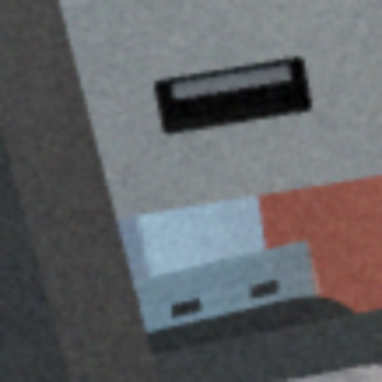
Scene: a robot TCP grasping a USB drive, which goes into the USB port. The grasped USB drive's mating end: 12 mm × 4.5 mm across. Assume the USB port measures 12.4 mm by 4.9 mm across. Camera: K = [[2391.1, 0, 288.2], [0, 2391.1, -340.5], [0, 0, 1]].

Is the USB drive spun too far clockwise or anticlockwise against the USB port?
anticlockwise
